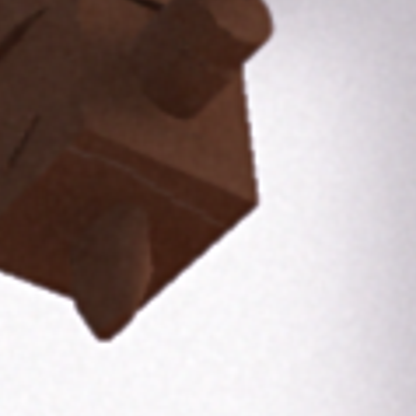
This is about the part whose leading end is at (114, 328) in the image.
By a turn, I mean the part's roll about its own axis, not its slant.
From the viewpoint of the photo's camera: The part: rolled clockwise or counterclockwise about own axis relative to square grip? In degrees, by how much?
clockwise, 11°
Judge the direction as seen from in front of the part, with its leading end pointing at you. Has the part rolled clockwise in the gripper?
yes
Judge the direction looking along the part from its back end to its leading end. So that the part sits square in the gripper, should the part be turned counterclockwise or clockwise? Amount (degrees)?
clockwise, 11°
